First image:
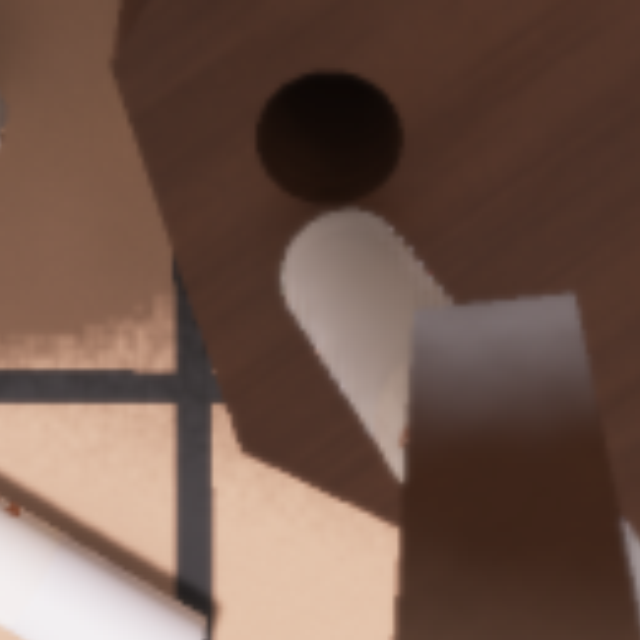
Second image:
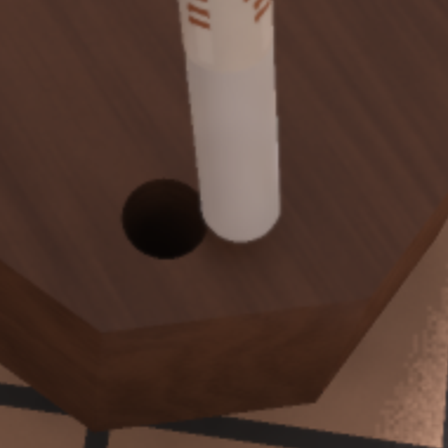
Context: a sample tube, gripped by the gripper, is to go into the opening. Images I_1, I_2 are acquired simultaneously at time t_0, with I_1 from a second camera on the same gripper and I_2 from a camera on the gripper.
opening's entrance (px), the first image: (329, 138)
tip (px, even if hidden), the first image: (342, 268)
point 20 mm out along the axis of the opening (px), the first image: (326, 289)
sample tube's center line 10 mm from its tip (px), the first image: (377, 318)
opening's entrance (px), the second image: (165, 218)
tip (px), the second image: (241, 213)
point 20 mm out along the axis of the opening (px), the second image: (178, 139)
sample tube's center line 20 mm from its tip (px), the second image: (232, 89)
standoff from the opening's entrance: 2.4 mm
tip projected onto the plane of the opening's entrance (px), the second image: (239, 221)
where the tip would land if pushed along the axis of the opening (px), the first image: (342, 250)
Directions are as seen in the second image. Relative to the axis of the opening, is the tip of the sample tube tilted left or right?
right
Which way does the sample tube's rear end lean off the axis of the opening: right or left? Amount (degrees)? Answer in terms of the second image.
left, 11°
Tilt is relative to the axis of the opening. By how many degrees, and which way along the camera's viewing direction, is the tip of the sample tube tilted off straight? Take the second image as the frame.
12° toward the camera
